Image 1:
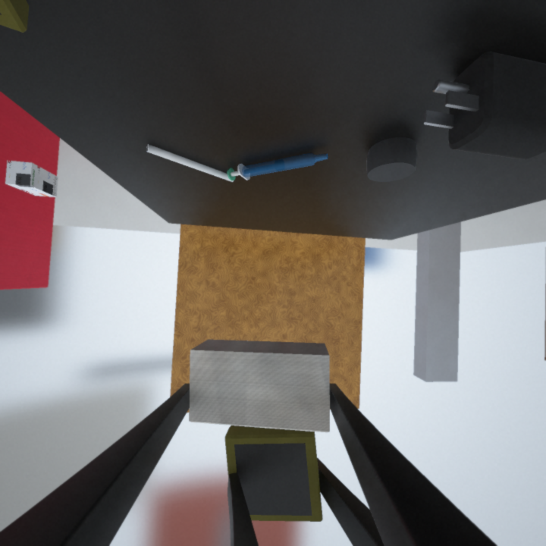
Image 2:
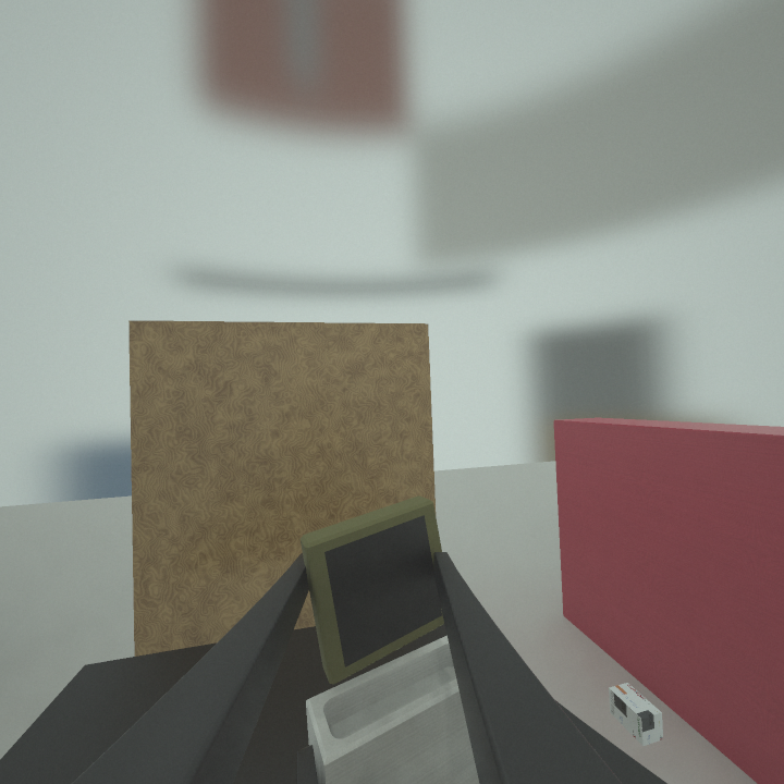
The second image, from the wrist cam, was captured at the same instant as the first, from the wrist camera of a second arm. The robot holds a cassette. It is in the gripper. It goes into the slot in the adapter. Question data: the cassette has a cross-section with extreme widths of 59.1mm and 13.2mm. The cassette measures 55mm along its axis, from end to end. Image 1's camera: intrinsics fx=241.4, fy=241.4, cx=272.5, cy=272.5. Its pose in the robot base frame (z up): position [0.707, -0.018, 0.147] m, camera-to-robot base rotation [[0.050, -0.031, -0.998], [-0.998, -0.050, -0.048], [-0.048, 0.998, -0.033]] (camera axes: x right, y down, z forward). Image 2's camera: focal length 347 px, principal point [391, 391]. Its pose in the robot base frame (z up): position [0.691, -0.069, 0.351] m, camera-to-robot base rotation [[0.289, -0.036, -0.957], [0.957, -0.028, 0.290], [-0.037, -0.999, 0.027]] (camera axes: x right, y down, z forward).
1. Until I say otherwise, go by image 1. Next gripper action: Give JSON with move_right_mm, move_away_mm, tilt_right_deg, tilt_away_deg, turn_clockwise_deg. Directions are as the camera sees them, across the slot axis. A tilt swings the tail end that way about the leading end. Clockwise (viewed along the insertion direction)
{"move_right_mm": -1.0, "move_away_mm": -7.9, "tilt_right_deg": -6, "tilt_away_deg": -2, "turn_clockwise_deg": 0}
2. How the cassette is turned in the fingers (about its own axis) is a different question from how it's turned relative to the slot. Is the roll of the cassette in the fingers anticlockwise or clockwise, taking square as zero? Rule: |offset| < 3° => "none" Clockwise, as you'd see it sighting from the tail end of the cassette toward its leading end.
Anticlockwise
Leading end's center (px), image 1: [269, 429]
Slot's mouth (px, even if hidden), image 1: [268, 416]
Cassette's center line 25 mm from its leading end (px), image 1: [273, 466]
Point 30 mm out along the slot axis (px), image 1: [267, 465]
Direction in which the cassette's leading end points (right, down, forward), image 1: [-0.09, -1.00, 0.01]
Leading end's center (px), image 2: [392, 642]
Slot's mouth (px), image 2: [402, 684]
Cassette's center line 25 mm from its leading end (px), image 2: [382, 585]
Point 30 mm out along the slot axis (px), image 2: [397, 611]
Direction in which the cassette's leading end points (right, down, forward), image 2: [0.18, 0.98, 0.00]
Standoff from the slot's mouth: 12.4 mm
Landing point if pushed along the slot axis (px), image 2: [394, 671]
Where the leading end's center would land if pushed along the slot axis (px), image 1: [269, 410]
